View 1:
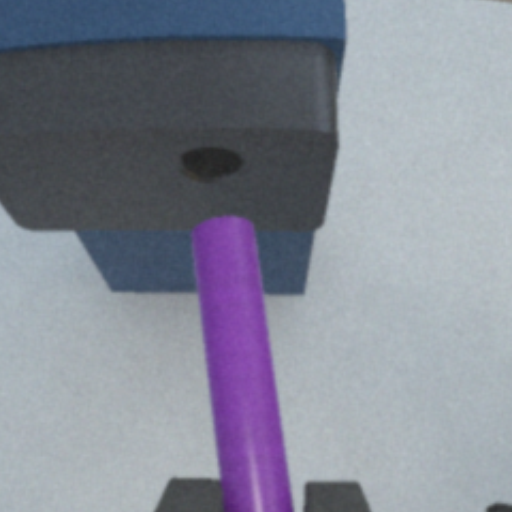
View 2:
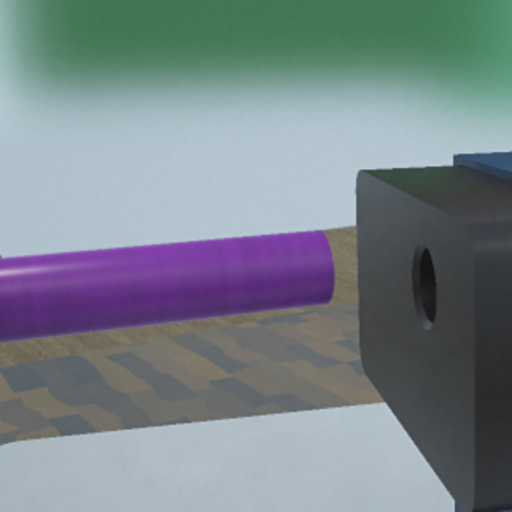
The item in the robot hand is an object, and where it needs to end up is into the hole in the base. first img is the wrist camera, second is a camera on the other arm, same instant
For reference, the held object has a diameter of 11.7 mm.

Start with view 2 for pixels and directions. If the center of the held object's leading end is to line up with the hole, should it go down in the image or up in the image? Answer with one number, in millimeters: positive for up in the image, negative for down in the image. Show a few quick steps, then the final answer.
Leading end at (321, 267), hole at (423, 285)
Gap along the axis ≈ 17.5 mm
Pushed straight in, it lands at (429, 259)
Its miss has a component of 25.7 px up in the image
Scale that way ≈ 6.16 px/mm
Offset = 25.7 / 6.16 = 4.2 mm
Answer: -4.2
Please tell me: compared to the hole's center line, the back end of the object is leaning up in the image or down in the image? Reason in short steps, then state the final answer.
Leading end at (321, 267)
30 mm back along its center line: (124, 287)
If it were straight, that would be at (122, 281)
The difference has a component of 6.6 px down in the image
At about 6.82 px/mm, that's 6.6 / 6.82 = 1.0 mm
Its back end leans asin(1.0 / 30) = 2° that way, so its leading end points up in the image
Answer: Down
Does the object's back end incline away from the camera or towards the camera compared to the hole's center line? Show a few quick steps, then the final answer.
If it were straight, the object would be seen about 80° from end-on
It's seen about 71° from end-on
Its back end leans 80 - 71 = 9° towards the camera, so its leading end points away from the camera
Answer: Towards
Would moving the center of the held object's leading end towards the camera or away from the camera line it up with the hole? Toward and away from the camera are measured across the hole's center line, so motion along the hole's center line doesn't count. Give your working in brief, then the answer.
View 2: leading end at (321, 267), hole at (423, 285)
View 1: leading end at (222, 231), hole at (211, 166)
Let g be the gap along the axis, d the offset away from view 2's camera, and s the offset downward in view 2
s ≈ -4.2 mm
In view 2 it looks 15.6 mm out along the axis: 0.96 g + 0.27 d = 15.6
In view 1 it looks 2.8 mm across the axis (right is positive): -0.94 d + 0.34 s = 2.8
Solving: g = 17.5 mm, d = -4.5 mm
Answer: Away
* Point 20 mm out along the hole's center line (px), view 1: (206, 254)
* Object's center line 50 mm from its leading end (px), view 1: (258, 503)
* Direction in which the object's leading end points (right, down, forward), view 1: [-0.13, -0.97, 0.22]
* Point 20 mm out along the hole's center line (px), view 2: (303, 295)
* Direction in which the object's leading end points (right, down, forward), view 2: [0.92, -0.09, 0.37]
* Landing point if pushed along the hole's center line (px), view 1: (227, 152)
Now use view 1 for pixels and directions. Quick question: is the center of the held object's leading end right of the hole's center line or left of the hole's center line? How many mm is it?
Right, 2.9 mm
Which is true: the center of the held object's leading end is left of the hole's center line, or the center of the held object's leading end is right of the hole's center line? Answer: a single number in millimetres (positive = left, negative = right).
-2.9
